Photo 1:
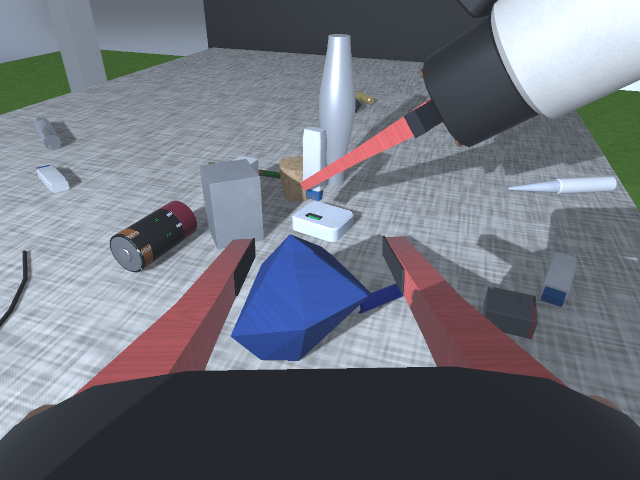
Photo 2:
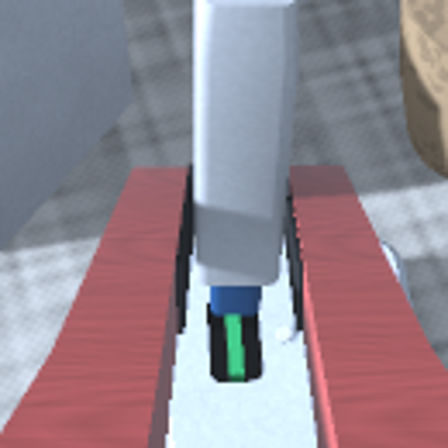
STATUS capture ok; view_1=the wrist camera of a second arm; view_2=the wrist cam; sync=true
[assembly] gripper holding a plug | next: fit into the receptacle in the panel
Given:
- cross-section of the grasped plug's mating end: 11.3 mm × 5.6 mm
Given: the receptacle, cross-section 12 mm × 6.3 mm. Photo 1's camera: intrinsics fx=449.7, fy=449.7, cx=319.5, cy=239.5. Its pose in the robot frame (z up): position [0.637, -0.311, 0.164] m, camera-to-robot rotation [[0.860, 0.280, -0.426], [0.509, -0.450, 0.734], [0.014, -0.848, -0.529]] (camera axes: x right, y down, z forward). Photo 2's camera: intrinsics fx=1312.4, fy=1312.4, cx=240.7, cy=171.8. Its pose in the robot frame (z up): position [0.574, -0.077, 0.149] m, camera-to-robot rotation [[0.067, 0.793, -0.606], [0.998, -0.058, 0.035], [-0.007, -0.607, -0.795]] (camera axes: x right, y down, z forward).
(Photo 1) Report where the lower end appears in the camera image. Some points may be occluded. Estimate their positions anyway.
(314, 198)
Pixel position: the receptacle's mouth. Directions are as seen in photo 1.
(313, 216)
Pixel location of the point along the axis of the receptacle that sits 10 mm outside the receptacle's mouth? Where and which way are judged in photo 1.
(314, 203)
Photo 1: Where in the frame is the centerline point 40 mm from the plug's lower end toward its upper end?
(314, 141)
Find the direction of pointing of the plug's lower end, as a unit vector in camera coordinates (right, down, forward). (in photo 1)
[-0.02, 0.87, 0.49]
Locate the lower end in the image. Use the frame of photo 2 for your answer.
(234, 274)
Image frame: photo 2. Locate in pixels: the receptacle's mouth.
(234, 338)
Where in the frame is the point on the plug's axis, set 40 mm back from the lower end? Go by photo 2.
(245, 20)
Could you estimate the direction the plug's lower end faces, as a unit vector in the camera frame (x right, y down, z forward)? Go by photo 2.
[-0.03, 0.62, 0.78]
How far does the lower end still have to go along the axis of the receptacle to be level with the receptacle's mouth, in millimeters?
14.2 mm
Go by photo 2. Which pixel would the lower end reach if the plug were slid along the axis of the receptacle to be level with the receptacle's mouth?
(236, 338)
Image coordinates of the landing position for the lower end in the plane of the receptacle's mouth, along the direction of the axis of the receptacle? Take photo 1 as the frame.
(314, 216)
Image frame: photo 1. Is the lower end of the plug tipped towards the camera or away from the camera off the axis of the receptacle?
Towards
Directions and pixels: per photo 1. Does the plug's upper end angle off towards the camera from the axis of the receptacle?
No
